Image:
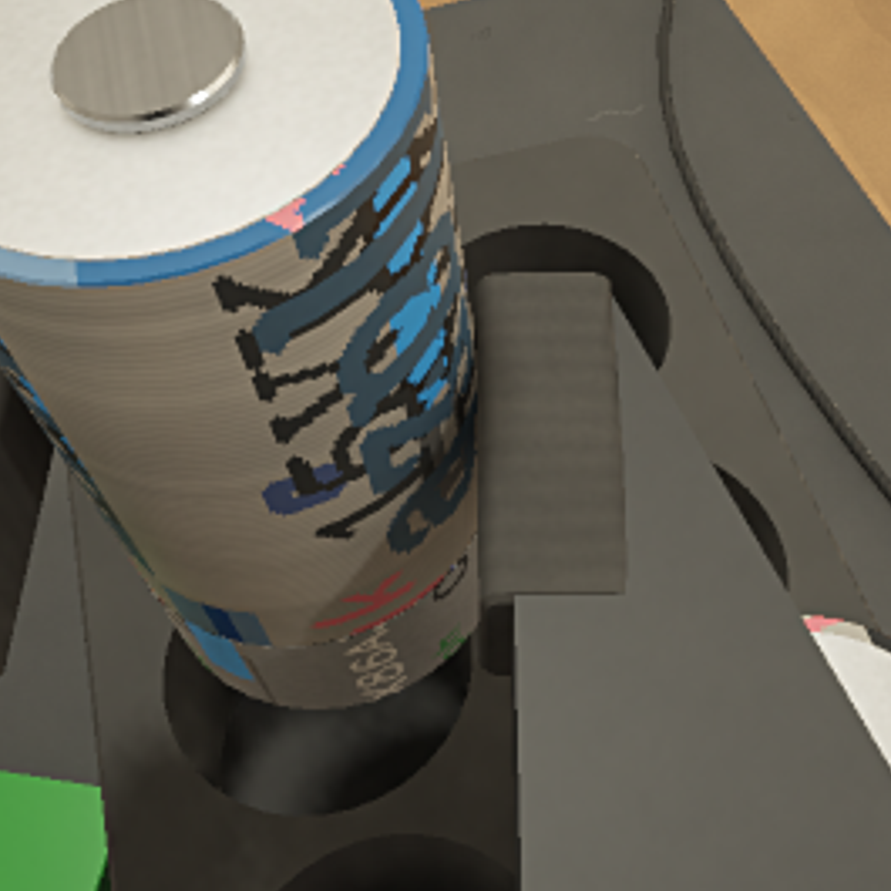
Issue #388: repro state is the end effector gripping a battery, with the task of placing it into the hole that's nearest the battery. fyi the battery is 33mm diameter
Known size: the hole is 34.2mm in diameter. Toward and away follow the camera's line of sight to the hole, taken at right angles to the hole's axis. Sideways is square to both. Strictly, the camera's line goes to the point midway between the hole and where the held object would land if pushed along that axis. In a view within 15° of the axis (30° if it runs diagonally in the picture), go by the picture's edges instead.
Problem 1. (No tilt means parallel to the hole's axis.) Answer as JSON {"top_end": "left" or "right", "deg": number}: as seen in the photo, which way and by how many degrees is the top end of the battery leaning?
{"top_end": "left", "deg": 3}
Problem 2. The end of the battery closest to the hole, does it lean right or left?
It leans right.
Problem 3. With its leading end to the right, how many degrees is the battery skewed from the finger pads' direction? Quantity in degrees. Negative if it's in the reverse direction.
+5
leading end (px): [336, 546]
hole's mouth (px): [318, 658]
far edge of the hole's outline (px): [280, 530]
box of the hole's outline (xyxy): [162, 522, 471, 815]
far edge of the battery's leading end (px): [294, 416]
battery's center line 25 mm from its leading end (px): [281, 403]
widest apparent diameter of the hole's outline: 317 px
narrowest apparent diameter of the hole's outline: 284 px
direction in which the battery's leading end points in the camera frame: [0.08, 0.59, 0.80]
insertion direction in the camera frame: [0.02, 0.60, 0.80]
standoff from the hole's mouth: 22.3 mm
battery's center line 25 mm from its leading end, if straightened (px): [297, 402]
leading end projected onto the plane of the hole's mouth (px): [361, 640]
